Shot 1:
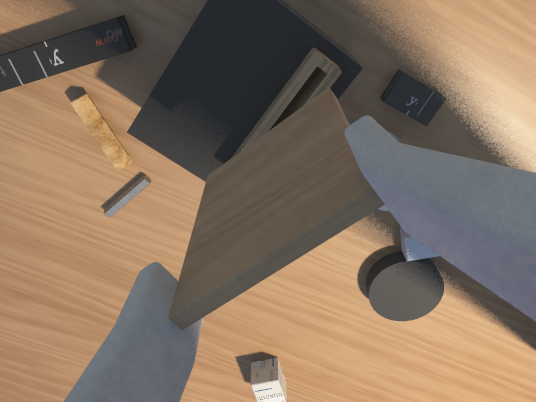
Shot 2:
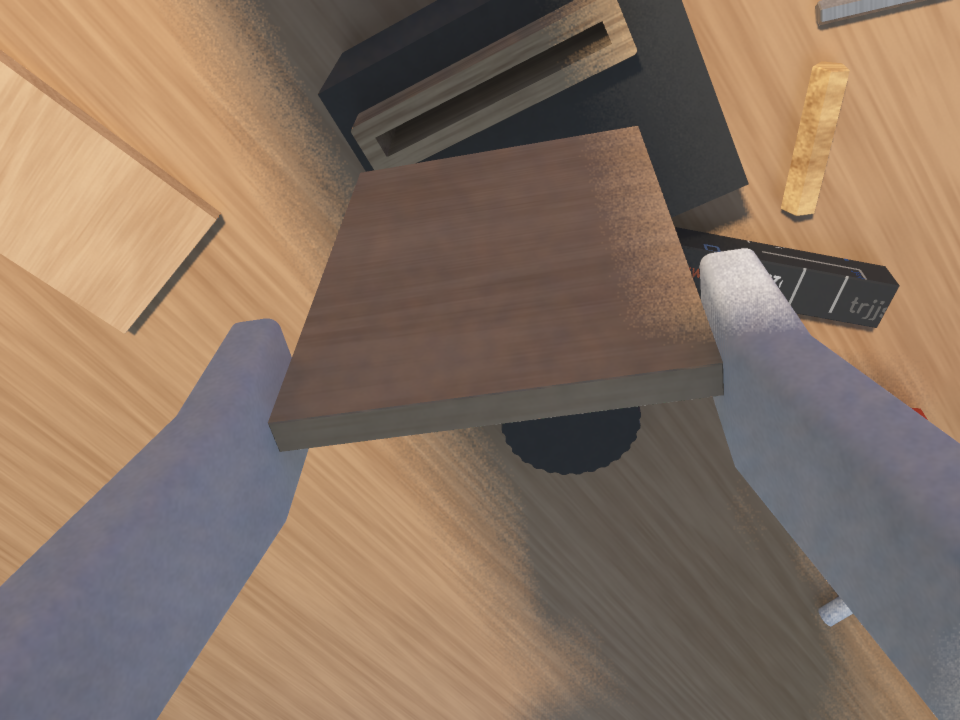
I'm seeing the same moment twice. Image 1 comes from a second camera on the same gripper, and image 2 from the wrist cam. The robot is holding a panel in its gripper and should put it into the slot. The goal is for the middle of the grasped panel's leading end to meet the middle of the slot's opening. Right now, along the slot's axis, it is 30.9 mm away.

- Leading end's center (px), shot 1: [269, 138]
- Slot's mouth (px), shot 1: [280, 125]
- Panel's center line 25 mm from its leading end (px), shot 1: [269, 160]
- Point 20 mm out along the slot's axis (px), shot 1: [281, 139]
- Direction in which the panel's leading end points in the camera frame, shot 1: [0.00, -0.46, 0.89]
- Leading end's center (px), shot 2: [498, 160]
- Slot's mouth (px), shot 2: [489, 92]
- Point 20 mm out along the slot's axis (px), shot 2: [487, 118]
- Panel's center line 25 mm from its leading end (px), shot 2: [496, 205]
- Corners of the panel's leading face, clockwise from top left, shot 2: [360, 172], [637, 125], [639, 149], [366, 194]
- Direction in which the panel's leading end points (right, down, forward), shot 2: [0.03, -0.57, 0.82]
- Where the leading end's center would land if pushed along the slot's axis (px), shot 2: [500, 116]
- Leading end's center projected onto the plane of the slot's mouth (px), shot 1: [269, 116]
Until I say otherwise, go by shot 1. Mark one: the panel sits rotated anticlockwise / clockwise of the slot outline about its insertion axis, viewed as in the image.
clockwise
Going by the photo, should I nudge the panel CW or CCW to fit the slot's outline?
Nudge it 17° CCW.
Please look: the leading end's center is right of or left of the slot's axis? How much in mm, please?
Left, 5.2 mm
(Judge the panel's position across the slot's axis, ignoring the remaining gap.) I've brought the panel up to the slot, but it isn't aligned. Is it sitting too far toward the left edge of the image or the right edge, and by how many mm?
The left edge, 5.2 mm
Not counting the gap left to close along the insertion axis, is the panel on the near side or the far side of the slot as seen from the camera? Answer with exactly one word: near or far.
near
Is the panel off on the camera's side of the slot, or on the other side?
the camera's side
